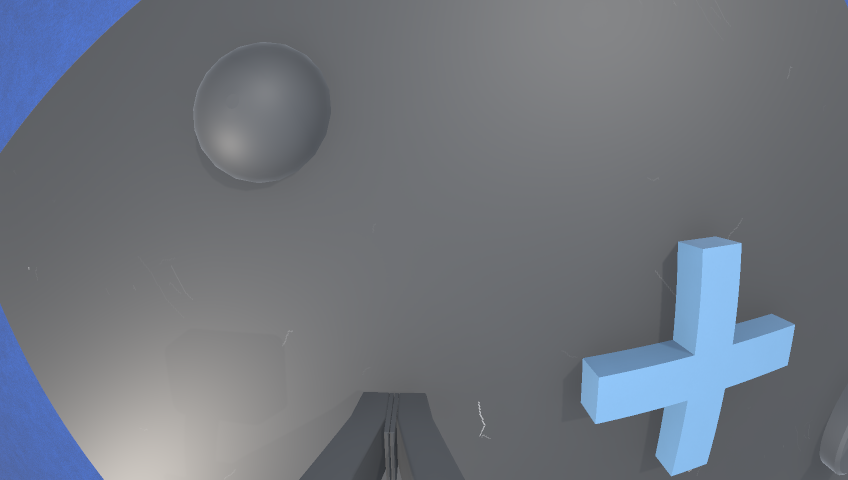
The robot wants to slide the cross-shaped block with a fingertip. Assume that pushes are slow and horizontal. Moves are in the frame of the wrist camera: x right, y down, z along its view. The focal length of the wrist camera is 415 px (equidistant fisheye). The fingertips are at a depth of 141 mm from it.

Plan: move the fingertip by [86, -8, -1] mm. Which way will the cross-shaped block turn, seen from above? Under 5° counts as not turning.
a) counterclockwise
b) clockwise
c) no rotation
c

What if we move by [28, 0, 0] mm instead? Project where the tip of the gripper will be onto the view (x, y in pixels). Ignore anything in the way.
[472, 416]

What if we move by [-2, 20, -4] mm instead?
[390, 467]
